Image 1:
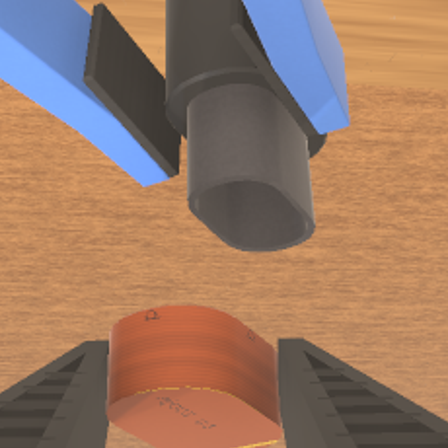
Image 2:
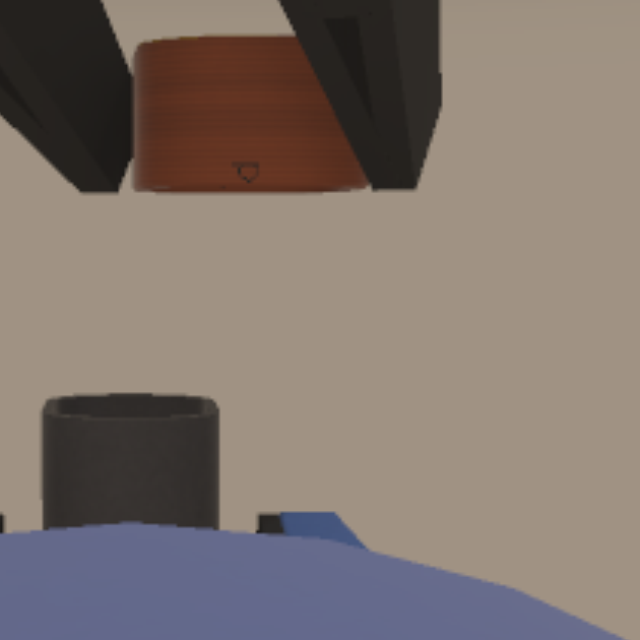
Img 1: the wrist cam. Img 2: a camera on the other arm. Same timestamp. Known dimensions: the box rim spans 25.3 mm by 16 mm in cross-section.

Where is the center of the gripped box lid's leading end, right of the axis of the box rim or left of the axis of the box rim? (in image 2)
Right

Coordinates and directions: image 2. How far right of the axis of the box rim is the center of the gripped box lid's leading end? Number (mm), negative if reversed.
10.5

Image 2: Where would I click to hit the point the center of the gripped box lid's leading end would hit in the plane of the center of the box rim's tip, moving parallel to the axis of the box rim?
[244, 405]

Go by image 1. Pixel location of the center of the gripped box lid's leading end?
[195, 344]

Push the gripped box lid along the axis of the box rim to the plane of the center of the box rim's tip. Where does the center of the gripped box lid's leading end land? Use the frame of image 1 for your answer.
[193, 231]

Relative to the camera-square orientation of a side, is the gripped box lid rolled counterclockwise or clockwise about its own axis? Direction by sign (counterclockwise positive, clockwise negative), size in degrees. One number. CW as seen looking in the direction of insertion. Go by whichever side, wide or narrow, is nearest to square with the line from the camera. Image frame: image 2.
5

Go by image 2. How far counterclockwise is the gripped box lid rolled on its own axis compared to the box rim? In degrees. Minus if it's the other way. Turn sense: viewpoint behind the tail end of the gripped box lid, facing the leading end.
2

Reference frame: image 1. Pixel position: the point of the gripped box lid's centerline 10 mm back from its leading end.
[196, 410]

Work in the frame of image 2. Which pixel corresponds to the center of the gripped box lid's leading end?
[247, 190]

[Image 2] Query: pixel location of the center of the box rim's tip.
[130, 405]

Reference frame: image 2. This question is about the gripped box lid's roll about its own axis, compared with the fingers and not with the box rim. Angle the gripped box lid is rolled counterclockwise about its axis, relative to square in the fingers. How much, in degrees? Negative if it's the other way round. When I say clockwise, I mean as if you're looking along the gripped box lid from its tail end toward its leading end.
30

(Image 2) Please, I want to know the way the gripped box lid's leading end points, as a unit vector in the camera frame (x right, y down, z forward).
[0.00, 0.98, 0.19]

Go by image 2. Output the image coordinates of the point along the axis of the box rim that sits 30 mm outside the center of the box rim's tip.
[130, 69]

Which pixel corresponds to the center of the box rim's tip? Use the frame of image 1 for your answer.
[252, 216]

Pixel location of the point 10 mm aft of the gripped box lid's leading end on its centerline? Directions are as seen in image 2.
[248, 75]

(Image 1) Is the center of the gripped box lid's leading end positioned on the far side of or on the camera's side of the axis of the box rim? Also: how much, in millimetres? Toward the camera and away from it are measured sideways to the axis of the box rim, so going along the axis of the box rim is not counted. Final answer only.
4.3 mm to the far side

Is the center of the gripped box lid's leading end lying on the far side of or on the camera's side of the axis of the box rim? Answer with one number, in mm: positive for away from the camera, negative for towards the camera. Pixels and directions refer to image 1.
4.3
